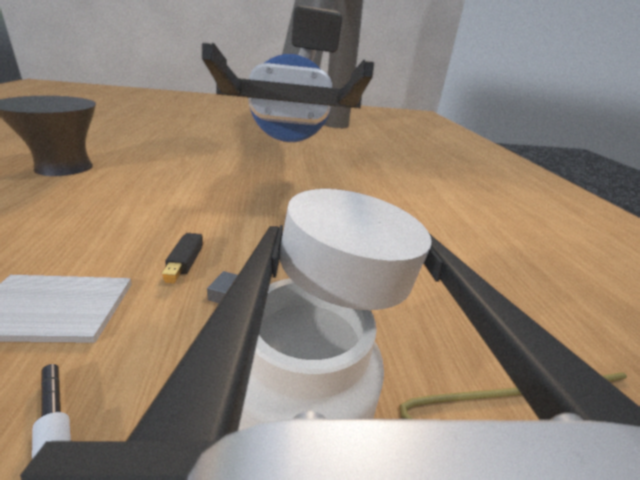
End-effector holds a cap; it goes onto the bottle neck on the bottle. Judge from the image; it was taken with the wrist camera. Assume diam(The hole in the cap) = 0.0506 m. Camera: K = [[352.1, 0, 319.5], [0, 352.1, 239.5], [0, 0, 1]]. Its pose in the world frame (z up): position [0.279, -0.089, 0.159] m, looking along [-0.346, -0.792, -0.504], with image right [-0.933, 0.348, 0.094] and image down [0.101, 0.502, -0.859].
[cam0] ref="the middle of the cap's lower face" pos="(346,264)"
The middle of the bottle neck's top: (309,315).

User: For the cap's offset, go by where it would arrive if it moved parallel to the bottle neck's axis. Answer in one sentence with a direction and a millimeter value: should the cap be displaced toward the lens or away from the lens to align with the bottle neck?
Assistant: It should be displaced 23 mm toward the lens.
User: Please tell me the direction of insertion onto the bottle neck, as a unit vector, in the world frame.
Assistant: [0.00, 0.00, -1.00]
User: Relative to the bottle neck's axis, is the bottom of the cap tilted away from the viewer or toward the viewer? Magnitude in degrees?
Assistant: Toward, 1.7 degrees
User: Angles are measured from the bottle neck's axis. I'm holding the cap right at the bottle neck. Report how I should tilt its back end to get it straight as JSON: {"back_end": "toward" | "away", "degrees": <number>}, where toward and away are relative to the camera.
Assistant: {"back_end": "toward", "degrees": 1.7}
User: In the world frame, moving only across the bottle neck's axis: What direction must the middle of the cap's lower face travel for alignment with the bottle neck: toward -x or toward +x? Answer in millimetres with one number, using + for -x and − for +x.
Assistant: -20
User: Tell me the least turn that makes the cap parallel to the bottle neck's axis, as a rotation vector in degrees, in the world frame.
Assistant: [1, 7, 0]
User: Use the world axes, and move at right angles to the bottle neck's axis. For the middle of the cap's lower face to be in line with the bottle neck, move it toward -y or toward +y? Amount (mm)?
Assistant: +y, 15 mm
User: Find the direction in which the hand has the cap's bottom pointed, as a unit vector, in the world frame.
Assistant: [0.12, -0.02, -0.99]
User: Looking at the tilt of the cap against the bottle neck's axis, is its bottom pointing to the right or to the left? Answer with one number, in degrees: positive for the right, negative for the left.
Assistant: -6.5
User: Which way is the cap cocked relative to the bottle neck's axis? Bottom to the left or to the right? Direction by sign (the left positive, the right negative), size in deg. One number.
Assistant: 6.5
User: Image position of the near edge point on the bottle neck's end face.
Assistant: (299,368)
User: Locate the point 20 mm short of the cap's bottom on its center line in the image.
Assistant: (359,221)
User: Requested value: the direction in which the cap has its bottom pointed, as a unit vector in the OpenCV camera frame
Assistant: [-0.21, 0.85, 0.48]
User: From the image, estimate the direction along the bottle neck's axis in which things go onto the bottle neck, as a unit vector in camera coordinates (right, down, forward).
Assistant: [-0.09, 0.86, 0.50]
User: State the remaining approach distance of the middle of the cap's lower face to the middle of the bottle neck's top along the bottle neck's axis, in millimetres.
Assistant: 9 mm
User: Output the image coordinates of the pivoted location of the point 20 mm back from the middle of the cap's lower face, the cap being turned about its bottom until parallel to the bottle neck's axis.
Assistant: (353,221)
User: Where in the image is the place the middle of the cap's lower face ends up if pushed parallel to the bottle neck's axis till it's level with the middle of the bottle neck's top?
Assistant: (343,283)
